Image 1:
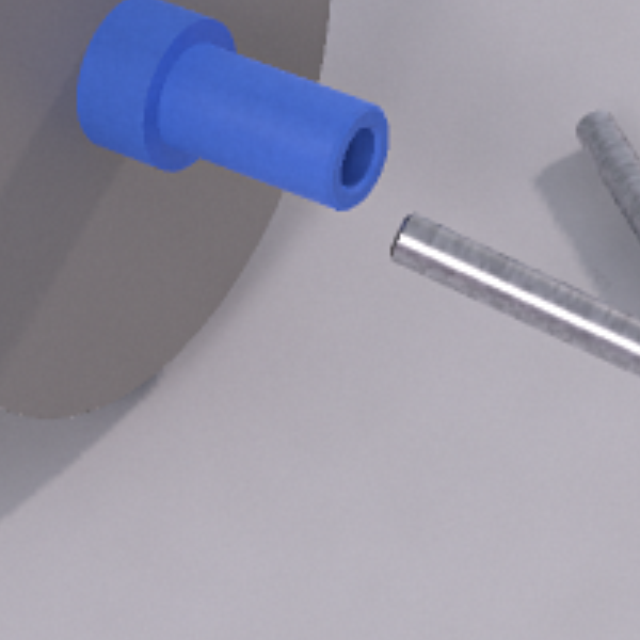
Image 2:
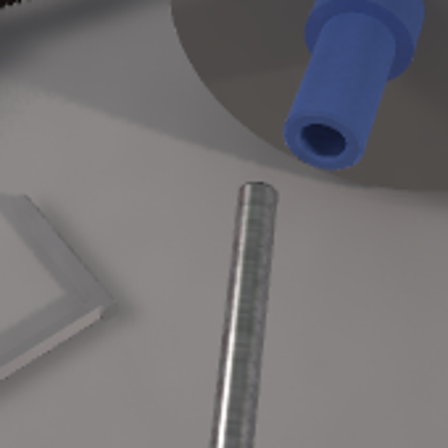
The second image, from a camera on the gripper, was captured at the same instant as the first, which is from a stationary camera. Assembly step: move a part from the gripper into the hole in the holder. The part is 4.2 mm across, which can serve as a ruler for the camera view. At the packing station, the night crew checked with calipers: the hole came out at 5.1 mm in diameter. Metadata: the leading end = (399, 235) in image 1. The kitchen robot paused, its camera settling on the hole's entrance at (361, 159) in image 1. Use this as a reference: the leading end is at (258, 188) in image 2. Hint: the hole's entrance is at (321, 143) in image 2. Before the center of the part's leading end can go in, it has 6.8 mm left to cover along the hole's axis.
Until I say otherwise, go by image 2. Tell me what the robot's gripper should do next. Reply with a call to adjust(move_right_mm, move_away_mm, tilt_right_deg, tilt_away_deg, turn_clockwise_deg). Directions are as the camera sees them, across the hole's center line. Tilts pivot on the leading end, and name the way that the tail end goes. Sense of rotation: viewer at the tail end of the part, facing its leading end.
adjust(4.6, -2.5, -14, -14, 0)
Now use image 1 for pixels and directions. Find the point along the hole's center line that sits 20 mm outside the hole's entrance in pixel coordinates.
(577, 239)
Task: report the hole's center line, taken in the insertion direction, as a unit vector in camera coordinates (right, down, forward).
[-0.87, -0.36, 0.35]
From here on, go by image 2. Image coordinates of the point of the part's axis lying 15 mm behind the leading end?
(244, 325)
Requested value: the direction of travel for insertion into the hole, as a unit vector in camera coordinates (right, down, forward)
[0.31, -0.73, 0.61]
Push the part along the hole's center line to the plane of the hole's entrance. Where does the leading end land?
(276, 142)
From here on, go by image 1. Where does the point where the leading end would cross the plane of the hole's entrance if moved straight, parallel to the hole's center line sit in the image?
(327, 207)
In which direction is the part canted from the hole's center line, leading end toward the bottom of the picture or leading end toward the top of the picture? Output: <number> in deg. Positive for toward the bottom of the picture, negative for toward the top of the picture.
-4
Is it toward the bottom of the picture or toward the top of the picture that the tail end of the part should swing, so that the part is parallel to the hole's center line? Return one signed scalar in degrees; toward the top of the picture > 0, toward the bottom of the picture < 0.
+4
